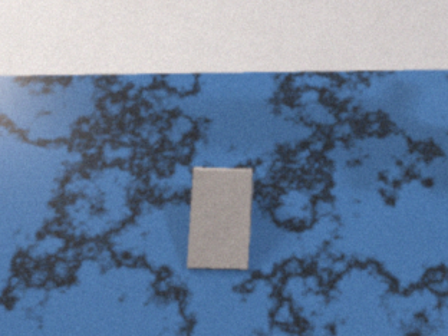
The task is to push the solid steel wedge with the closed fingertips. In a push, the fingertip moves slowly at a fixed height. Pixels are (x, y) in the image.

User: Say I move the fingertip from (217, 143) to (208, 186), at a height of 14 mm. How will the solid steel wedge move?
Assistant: It slides, and turns counterclockwise by about 5° (seen from above).

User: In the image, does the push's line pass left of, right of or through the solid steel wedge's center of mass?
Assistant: Left of it

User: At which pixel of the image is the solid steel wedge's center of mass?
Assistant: (221, 209)

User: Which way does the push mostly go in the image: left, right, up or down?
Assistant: down
